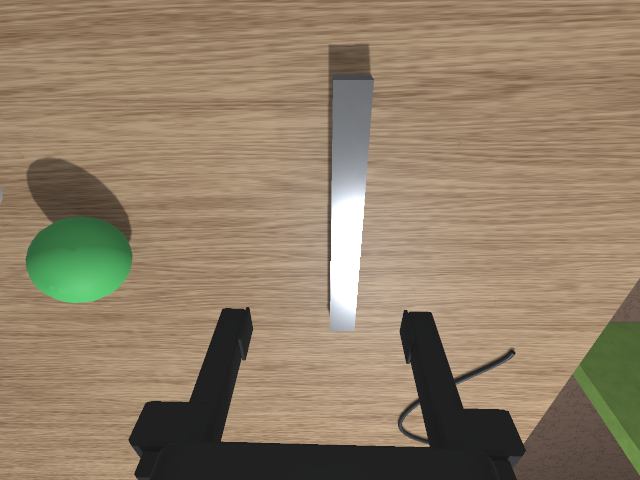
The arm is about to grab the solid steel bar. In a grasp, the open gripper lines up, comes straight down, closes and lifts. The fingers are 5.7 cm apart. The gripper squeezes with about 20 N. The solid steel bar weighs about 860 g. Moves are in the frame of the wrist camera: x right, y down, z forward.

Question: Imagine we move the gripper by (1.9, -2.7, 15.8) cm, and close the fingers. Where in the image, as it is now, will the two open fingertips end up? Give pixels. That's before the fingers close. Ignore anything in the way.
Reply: (312, 243) and (378, 244)

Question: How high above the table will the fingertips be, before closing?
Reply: 0.7 cm

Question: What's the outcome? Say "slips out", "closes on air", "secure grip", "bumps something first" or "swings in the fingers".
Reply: secure grip

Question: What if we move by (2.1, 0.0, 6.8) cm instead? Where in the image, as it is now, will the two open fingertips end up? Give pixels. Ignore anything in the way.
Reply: (311, 290) and (408, 292)

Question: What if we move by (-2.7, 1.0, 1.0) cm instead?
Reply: (192, 335) and (329, 338)

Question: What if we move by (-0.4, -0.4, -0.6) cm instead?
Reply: (238, 312) and (395, 314)

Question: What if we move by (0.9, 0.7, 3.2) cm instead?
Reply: (285, 316) and (404, 318)

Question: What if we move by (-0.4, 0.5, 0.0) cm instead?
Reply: (240, 332) and (390, 334)

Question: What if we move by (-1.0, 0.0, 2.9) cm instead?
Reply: (243, 303) and (364, 305)

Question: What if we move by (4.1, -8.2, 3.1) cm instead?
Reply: (350, 131) and (471, 131)
